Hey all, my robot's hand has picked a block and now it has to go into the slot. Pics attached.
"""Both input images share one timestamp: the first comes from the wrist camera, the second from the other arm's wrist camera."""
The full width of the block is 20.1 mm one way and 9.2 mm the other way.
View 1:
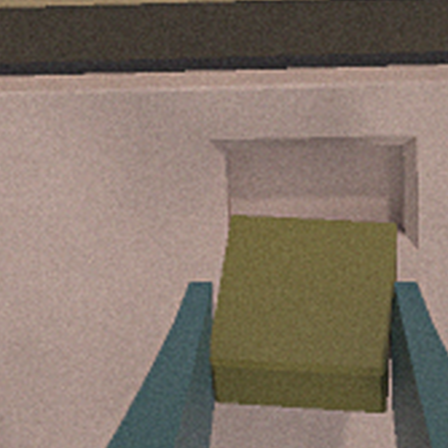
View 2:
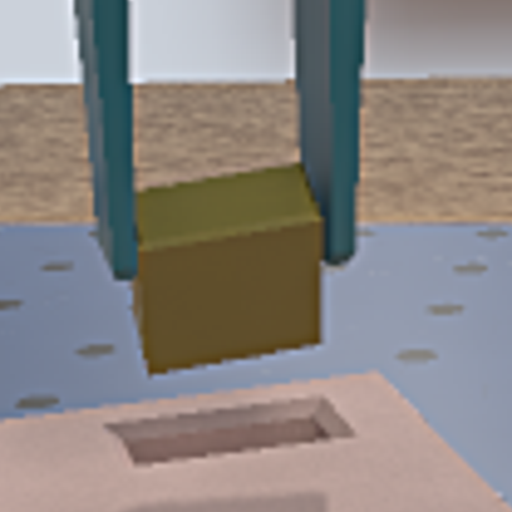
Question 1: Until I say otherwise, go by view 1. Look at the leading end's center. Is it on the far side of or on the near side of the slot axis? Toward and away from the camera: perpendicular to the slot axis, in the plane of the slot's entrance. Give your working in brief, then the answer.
View 1: leading end at [315, 238], slot at [314, 196]
View 2: leading end at [228, 334], slot at [228, 430]
Let g be the gap along the axis, d the offset away from view 1's camera, and s the offset to the right in view 1
s ≈ 0.6 mm
In view 1 it looks 5.2 mm out along the axis: 0.31 g + 0.95 d = 5.2
In view 2 it looks 10.8 mm out along the axis: 0.95 g - 0.32 d + 0.02 s = 10.8
Solving: g = 11.9 mm, d = 1.6 mm
Final answer: far side
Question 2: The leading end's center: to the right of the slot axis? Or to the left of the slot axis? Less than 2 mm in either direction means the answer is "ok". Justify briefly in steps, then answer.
Leading end at [315, 238], slot at [314, 196]
Gap along the axis ≈ 11.9 mm
Pushed straight in, it lands at [318, 207]
Its miss has a component of 4.3 px right
Scale that way ≈ 7.67 px/mm
Offset = 4.3 / 7.67 = 0.6 mm
Final answer: ok
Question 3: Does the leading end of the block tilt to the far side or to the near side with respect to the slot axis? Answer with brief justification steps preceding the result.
If it were straight, the block would be seen about 20° from end-on
It's seen about 53° from end-on
Its tail end leans 53 - 20 = 33° to the far side, so its leading end points to the near side
Final answer: near side
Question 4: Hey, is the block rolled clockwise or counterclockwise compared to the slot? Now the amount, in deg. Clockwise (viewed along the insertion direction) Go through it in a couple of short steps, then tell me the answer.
Across its leading end, its midline runs from [240, 234] to [392, 242]
Matched to the slot, that would run from [240, 235] to [392, 241]
So it's rolled about 2° clockwise
Final answer: clockwise, 2°
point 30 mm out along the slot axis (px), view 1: [307, 280]
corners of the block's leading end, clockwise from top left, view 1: [237, 214], [392, 222], [392, 261], [242, 253]
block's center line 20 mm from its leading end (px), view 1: [299, 377]
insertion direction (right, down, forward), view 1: [0.03, -0.26, 0.97]
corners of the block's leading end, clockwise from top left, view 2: [141, 323], [300, 295], [315, 344], [153, 374]
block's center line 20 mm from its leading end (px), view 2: [221, 212]
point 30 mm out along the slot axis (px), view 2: [211, 177]
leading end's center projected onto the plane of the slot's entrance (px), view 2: [234, 433]
